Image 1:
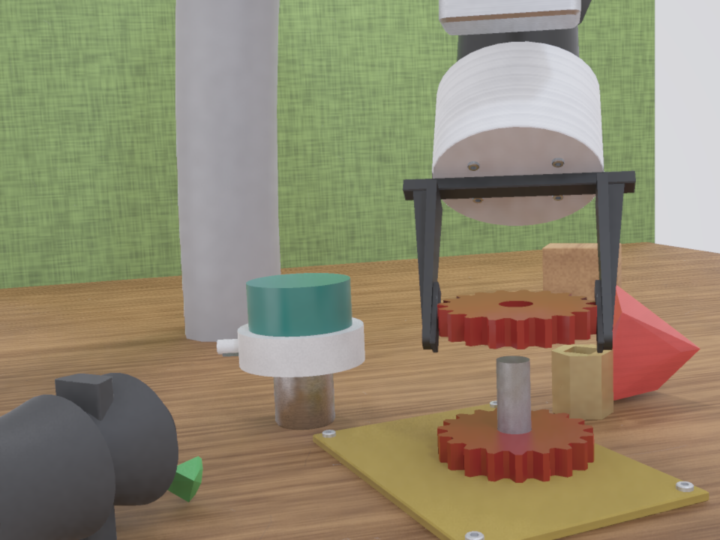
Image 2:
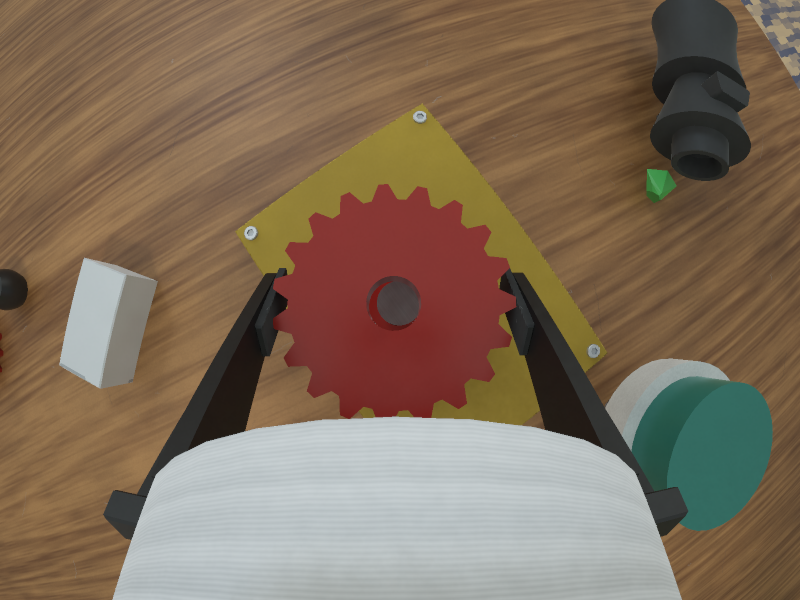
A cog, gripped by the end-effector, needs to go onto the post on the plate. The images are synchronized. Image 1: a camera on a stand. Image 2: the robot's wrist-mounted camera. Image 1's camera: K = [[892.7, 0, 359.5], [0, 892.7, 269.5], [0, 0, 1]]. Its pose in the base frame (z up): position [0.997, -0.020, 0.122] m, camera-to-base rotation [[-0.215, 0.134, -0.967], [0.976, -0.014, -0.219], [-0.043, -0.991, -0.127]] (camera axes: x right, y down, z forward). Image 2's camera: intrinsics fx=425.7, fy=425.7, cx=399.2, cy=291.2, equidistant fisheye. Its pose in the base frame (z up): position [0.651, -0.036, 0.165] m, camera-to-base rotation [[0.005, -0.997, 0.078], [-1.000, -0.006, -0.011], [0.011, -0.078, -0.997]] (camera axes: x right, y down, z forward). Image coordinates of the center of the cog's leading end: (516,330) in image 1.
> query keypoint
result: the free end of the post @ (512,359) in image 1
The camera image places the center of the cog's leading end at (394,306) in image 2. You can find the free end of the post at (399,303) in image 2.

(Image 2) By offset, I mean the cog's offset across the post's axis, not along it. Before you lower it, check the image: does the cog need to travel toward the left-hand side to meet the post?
No

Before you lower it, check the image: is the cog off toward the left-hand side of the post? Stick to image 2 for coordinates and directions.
Yes

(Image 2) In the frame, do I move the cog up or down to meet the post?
up

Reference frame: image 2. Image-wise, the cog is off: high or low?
Low

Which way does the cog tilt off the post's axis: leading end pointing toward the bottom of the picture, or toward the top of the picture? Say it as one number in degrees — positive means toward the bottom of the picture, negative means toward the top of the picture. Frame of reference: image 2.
+1

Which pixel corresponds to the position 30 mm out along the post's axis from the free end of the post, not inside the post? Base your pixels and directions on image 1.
(511,282)

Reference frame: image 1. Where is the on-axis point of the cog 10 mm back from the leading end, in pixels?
(515,305)

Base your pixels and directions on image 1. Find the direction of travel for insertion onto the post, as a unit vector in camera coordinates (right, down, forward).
[0.04, 0.99, 0.13]

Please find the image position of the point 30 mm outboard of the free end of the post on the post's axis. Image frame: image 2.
(400,296)

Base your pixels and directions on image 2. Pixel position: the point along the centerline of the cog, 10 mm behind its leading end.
(393,303)

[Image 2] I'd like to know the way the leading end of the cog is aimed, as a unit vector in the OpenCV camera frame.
[-0.01, 0.10, 0.99]

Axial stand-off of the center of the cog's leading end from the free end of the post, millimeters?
11.0 mm

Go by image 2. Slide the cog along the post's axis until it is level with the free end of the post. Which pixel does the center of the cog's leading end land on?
(394,307)

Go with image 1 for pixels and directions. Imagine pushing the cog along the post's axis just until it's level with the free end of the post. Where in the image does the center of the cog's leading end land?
(516,358)

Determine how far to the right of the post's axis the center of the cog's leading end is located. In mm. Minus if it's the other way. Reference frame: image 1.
+1.5

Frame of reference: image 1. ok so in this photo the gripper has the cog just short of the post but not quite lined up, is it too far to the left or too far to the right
too far to the right
